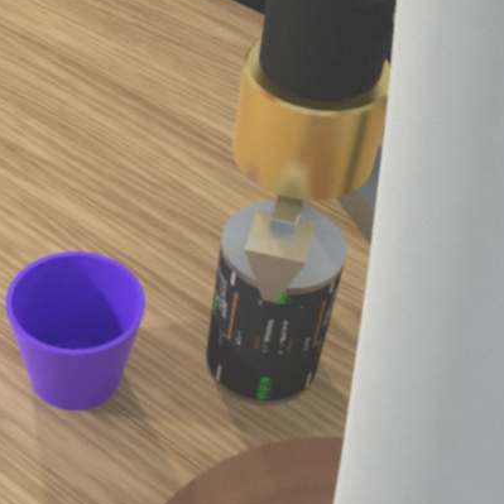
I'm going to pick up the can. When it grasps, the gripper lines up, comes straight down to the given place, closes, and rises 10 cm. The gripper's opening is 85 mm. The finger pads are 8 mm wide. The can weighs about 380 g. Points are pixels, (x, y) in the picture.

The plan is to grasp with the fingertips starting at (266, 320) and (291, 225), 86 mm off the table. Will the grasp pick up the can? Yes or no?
Yes
